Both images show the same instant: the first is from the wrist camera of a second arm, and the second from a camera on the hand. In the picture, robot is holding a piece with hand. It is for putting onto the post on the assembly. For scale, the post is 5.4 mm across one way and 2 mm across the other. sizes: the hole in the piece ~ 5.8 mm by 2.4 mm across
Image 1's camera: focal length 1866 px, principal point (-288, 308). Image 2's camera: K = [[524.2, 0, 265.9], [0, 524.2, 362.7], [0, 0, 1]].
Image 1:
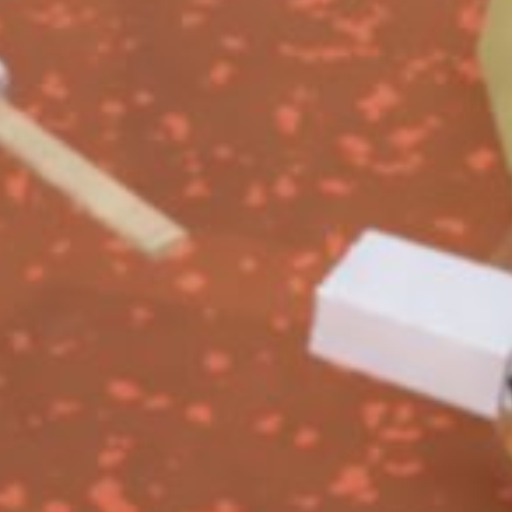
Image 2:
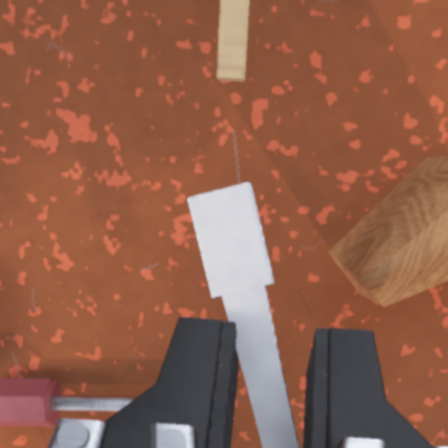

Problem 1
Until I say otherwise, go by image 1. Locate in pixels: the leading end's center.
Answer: (338, 290)

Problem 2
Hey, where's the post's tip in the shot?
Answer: (169, 246)

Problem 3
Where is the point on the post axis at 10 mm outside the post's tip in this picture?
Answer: (237, 296)

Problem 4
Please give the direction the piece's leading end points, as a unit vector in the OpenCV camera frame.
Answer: [-0.77, -0.33, 0.55]

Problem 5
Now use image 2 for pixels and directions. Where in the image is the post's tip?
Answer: (230, 79)

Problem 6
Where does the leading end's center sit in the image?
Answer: (220, 193)

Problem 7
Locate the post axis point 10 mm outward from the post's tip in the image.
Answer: (228, 135)

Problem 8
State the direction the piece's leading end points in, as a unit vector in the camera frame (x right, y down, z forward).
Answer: [-0.23, -0.97, -0.12]

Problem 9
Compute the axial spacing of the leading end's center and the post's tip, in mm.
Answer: 21.5 mm

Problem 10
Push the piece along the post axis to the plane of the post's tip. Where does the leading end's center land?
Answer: (227, 63)

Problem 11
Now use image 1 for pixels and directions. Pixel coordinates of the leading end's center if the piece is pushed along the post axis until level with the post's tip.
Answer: (180, 180)

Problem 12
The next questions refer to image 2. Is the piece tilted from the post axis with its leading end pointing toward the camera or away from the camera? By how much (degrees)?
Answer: Away, 7°

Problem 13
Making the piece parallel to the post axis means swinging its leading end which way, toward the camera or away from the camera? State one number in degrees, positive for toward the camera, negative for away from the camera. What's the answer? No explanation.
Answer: +7

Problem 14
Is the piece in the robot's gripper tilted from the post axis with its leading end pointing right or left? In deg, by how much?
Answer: Left, 17°

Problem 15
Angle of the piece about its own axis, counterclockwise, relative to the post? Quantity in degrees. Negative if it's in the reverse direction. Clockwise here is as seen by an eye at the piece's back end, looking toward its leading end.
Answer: -1

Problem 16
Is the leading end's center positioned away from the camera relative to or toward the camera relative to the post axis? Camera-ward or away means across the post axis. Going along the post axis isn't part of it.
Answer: Toward

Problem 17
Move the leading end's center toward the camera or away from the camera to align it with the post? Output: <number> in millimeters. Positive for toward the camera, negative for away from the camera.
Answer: -8.9
